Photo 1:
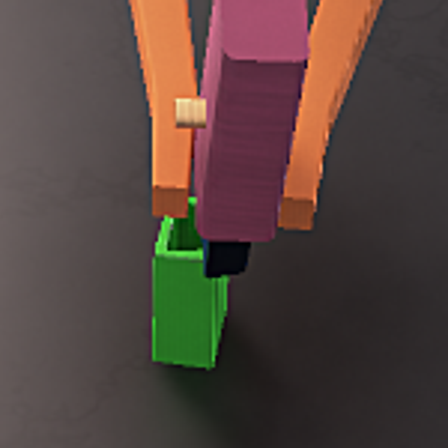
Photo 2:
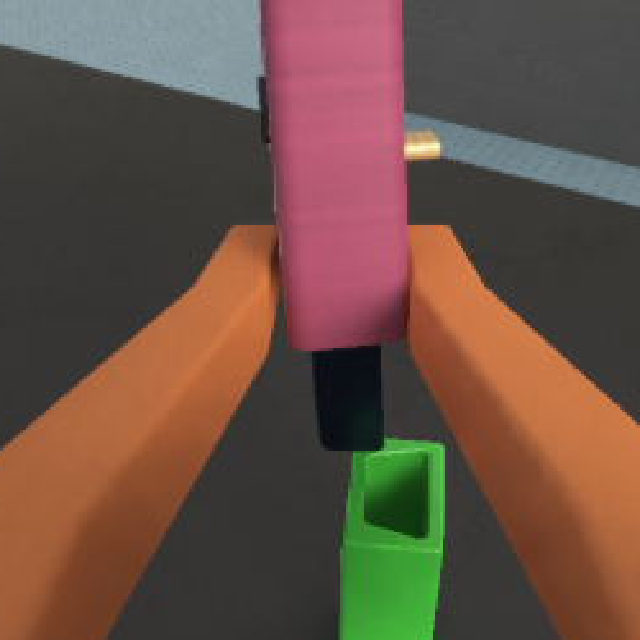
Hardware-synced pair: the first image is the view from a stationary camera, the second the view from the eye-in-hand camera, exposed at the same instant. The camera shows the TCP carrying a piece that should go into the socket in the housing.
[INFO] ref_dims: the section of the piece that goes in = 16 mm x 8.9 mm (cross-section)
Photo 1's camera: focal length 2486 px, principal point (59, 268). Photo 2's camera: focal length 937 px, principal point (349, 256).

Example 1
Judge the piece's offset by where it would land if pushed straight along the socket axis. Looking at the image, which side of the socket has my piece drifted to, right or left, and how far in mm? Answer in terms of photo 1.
Right, 6.4 mm
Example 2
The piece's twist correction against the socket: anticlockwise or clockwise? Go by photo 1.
The twist correction is clockwise.
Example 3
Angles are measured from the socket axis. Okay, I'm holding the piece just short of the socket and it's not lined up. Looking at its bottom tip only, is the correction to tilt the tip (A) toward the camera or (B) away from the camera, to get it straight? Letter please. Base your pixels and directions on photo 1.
A
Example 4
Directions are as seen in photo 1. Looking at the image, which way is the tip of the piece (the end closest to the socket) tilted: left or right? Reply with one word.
left
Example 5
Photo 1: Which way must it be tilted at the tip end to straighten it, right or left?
right
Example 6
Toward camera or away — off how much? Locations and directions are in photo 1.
10.1 mm toward the camera.
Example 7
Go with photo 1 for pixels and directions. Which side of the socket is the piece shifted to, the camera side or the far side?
The camera side, 10.1 mm.
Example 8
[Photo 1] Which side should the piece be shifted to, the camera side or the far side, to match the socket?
The far side, 10.1 mm.
